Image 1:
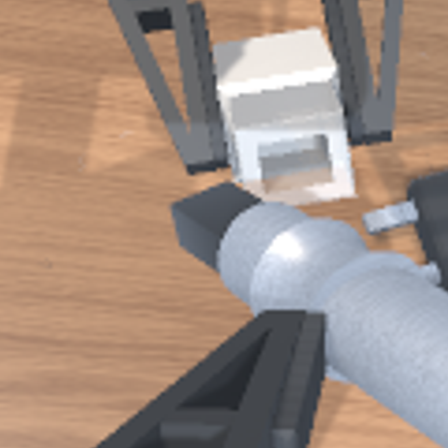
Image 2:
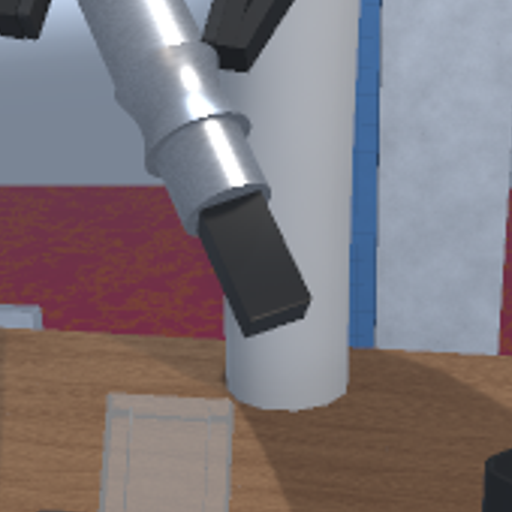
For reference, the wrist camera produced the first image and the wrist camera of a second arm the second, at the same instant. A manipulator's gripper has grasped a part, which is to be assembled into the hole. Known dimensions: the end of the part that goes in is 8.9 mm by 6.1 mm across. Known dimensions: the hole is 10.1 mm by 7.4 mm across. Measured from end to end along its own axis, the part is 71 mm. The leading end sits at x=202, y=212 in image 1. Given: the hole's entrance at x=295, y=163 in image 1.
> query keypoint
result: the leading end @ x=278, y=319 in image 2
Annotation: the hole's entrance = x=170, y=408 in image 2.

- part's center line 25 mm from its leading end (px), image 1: x=296, y=271
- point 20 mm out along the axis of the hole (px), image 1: x=308, y=210
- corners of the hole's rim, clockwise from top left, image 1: x=256, y=145, x=326, y=133, x=334, y=181, x=264, y=194
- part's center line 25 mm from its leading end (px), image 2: x=207, y=166
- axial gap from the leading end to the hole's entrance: 13.1 mm
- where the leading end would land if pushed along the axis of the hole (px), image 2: x=275, y=415
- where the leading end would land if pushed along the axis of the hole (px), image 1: x=201, y=181

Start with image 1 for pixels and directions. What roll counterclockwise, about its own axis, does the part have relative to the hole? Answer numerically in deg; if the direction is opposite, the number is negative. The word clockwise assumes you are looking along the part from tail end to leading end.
4

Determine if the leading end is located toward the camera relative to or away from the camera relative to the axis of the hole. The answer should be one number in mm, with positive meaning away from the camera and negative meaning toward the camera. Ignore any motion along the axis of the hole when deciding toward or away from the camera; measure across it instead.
0.4

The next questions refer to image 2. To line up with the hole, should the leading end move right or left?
left

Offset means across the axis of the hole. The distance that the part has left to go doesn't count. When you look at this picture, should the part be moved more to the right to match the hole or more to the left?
left
